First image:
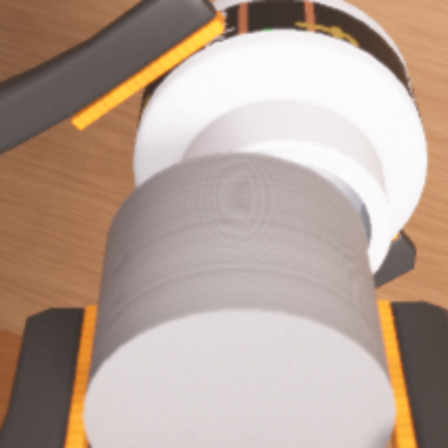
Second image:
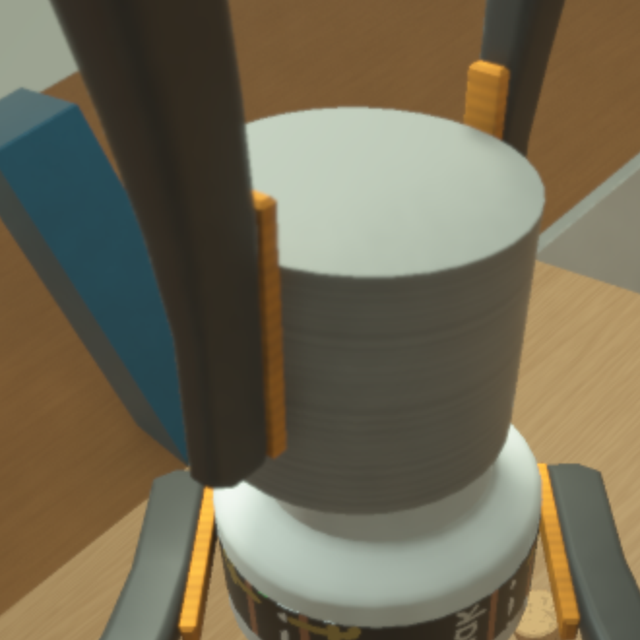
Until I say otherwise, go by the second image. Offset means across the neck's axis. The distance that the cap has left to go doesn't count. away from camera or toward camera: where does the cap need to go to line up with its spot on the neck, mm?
away from camera, 6.3 mm

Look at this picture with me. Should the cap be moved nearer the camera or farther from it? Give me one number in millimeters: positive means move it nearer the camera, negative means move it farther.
-6.3 mm

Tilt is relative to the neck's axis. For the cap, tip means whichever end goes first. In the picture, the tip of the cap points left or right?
left

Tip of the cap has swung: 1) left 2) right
1

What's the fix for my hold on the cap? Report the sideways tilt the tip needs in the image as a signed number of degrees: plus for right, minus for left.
2°

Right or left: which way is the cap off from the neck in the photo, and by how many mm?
Left, 2.3 mm

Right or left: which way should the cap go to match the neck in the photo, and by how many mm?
Right, 2.3 mm
